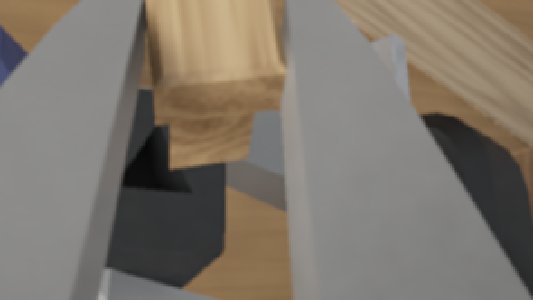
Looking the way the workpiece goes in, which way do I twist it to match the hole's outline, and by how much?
Clockwise, 8°
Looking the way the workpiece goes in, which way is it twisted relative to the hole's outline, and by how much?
Counterclockwise, 8°
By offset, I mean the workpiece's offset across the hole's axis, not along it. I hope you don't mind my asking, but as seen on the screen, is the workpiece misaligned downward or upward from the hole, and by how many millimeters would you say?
Downward, 4 mm
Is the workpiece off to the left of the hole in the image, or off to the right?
It's off to the right.
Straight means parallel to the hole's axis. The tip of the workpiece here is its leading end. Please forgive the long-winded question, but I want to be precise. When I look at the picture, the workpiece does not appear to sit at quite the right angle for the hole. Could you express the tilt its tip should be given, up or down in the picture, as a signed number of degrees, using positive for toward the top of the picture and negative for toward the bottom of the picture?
+2°
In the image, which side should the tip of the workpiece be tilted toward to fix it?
Left
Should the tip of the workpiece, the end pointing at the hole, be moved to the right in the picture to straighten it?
No
